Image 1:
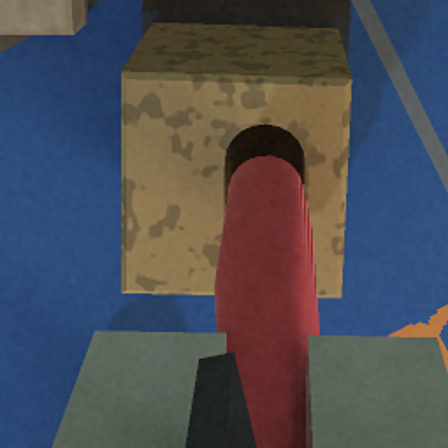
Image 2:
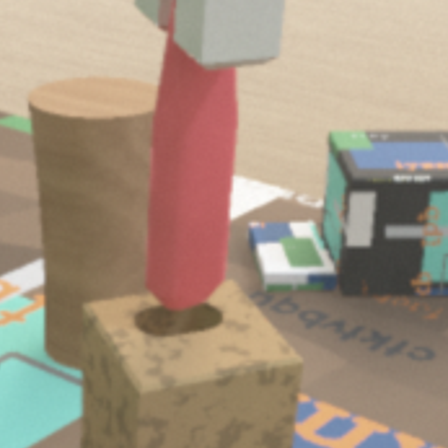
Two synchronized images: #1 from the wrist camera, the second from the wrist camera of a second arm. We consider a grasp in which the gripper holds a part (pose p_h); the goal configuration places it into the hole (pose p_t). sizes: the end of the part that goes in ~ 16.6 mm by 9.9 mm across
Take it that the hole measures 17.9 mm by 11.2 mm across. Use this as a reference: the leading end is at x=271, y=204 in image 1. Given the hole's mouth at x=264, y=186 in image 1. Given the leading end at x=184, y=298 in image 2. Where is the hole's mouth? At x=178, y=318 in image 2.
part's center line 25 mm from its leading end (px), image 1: x=269, y=277
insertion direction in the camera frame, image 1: [-0.04, -0.24, 0.97]
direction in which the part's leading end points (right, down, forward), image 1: [-0.04, -0.24, 0.97]
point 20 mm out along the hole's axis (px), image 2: x=184, y=226
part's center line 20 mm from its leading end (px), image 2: x=190, y=205
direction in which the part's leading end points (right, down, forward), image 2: [-0.05, 0.84, 0.54]
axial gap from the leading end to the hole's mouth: 4 mm
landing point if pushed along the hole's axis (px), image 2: x=183, y=314
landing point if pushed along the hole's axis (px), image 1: x=271, y=196
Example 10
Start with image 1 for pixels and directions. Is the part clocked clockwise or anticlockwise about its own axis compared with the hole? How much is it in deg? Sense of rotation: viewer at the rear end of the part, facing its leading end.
14° anticlockwise
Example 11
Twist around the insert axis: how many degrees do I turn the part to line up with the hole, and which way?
14°, clockwise
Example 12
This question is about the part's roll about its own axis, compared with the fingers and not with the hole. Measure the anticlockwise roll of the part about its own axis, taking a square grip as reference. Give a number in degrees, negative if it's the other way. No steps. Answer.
14
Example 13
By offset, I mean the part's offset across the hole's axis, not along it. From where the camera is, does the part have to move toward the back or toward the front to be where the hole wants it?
front
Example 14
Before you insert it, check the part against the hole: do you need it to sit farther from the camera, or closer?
Closer
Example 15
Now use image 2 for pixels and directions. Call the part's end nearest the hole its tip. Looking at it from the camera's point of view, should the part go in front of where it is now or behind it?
front
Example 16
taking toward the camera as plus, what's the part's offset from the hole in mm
-2 mm
